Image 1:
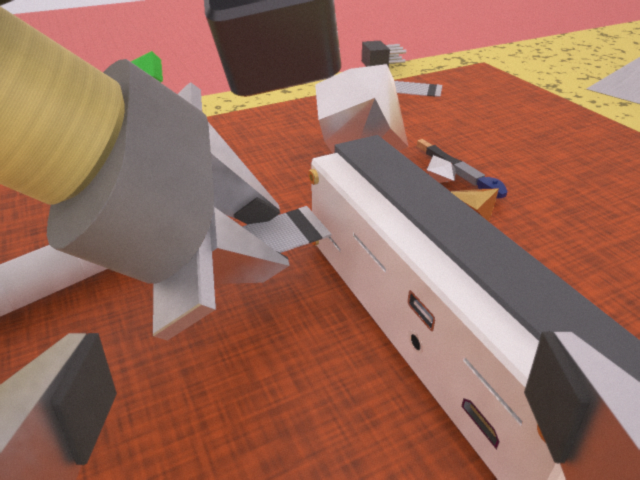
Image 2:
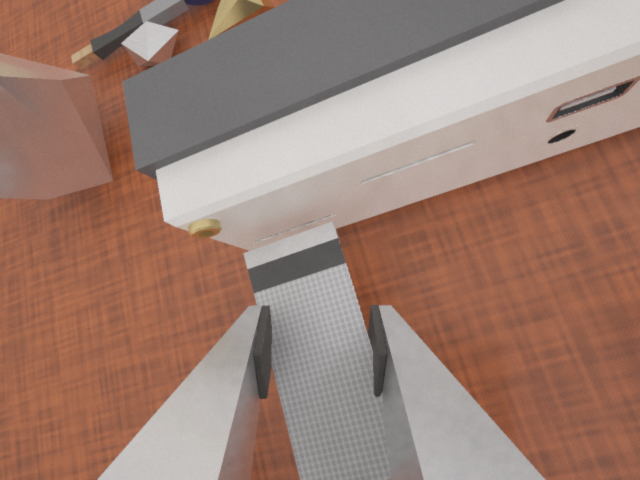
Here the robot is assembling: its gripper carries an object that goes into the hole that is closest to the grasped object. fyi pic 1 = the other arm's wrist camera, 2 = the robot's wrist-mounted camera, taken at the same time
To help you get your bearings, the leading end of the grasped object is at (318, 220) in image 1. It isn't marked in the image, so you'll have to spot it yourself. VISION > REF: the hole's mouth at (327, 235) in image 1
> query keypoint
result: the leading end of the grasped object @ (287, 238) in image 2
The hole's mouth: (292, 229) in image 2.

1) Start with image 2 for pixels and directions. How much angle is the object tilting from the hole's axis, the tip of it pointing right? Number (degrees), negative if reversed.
-1
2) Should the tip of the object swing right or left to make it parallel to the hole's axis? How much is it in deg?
right, 1°
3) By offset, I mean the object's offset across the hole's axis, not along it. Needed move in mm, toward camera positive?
-10 mm
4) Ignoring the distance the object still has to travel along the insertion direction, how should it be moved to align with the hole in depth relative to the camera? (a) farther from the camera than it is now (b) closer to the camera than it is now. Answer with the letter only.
a
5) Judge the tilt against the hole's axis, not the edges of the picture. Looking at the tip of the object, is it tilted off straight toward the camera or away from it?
Toward
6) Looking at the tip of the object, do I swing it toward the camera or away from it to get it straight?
Away
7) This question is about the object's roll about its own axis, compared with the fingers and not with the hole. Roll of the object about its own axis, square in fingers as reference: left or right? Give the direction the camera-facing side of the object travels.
left
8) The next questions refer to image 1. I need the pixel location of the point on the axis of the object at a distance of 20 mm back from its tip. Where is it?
(274, 234)
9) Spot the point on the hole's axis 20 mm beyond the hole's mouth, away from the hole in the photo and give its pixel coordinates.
(285, 247)
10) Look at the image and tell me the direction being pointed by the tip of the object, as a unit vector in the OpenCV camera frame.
[0.89, -0.30, 0.33]
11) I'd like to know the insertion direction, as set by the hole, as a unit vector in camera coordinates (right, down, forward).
[0.90, -0.27, 0.34]
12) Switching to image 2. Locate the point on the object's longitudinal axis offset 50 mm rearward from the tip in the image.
(350, 464)
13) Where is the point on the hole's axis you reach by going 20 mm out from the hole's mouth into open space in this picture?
(311, 302)
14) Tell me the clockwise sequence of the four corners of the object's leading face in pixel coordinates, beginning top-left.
(243, 253), (332, 221), (333, 222), (245, 253)
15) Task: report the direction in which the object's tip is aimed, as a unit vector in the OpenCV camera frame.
[-0.28, -0.94, 0.21]
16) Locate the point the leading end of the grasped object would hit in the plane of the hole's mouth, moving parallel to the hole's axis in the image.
(282, 218)
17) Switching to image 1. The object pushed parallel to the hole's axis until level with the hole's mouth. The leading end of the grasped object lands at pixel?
(329, 217)
